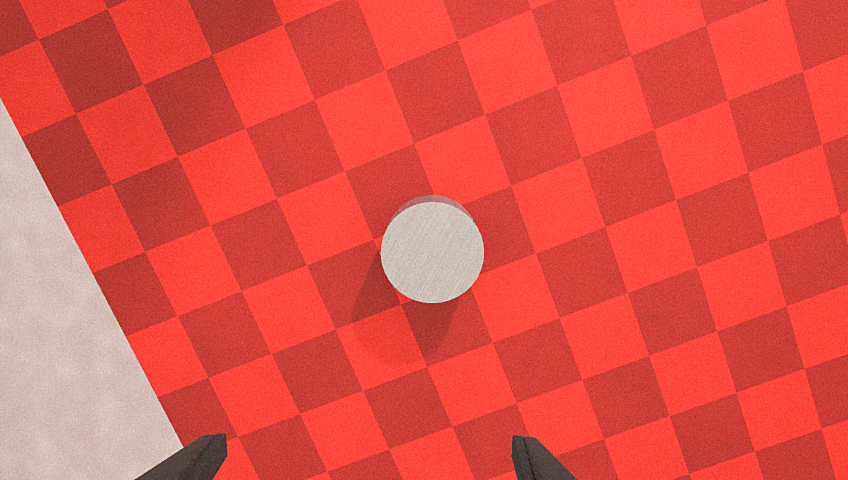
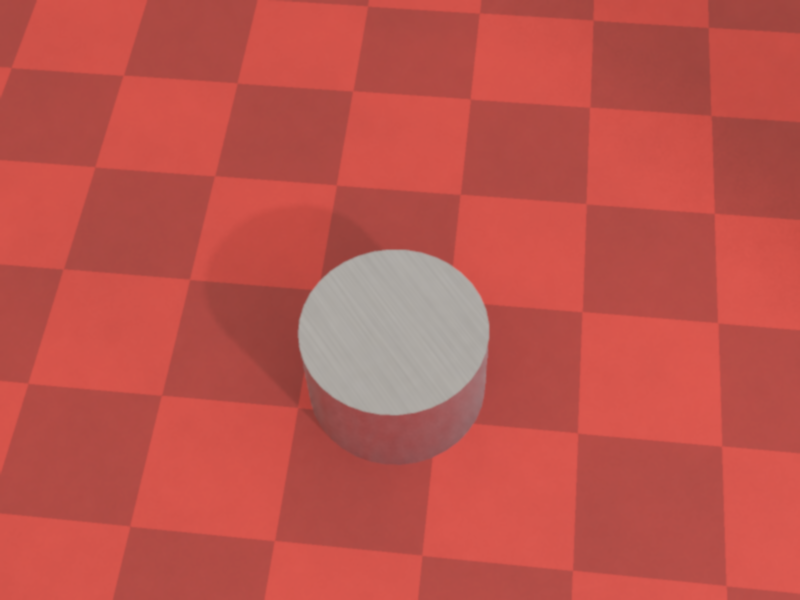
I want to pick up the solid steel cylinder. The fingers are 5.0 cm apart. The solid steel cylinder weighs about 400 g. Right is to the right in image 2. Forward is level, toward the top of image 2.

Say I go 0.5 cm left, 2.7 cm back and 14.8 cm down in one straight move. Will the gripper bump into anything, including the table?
No
